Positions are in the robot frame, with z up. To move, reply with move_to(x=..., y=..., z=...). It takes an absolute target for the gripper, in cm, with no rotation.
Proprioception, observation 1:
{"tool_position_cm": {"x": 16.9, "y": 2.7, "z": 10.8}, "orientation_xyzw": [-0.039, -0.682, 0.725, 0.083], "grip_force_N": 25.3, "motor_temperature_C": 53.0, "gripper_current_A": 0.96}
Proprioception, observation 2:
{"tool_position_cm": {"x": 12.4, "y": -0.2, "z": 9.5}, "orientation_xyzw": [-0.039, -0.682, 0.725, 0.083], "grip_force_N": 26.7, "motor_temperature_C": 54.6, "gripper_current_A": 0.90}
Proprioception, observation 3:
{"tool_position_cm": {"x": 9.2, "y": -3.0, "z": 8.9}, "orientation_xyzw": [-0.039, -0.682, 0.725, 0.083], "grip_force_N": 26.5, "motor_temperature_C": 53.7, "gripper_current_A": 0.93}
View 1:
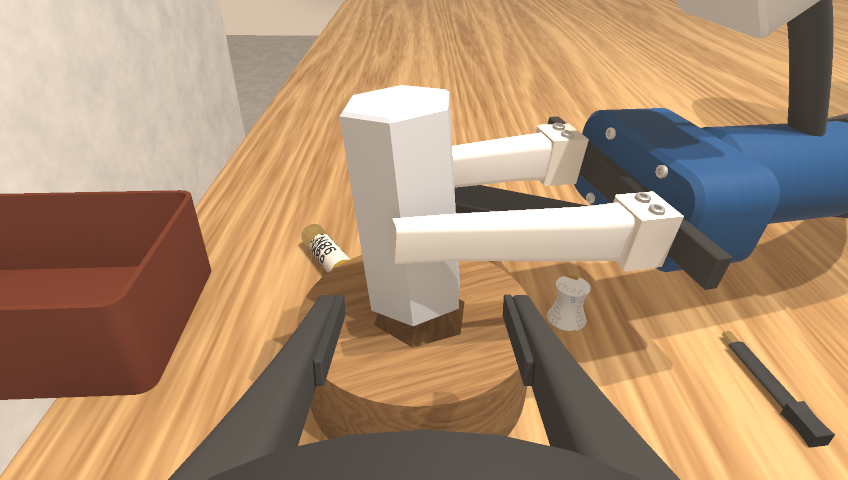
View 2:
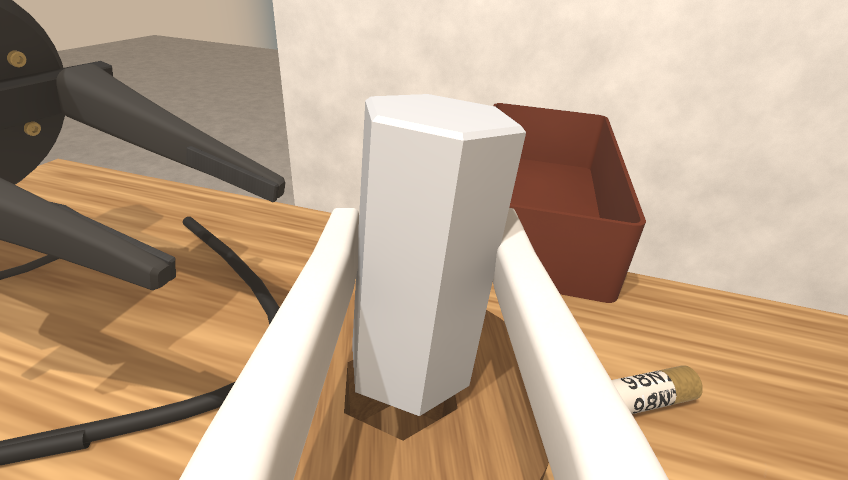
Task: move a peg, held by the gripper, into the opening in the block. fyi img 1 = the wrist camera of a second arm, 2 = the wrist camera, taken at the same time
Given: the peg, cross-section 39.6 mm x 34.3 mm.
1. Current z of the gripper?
8.9 cm
